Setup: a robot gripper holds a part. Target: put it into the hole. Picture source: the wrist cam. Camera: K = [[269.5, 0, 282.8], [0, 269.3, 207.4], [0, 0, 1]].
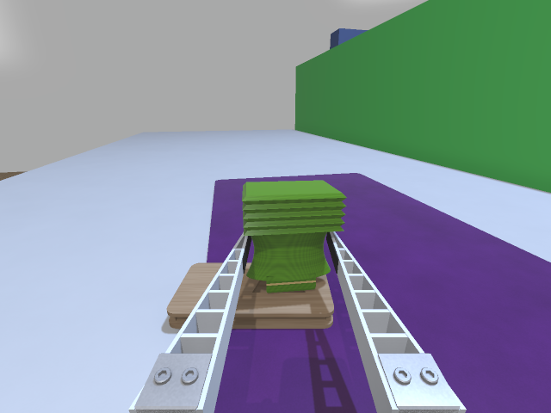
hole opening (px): [279, 282]
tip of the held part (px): [289, 283]
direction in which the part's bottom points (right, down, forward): [0.00, 0.96, 0.28]
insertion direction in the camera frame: [0.00, 0.94, 0.34]
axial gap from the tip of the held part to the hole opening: 1.3 mm
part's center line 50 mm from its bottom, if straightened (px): [289, 215]
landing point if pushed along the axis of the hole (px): [289, 284]
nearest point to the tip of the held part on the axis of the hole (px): [279, 280]
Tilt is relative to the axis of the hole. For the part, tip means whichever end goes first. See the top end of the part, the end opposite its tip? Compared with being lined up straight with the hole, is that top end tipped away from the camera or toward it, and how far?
Away from the camera, 4 degrees.
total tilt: 4 deg
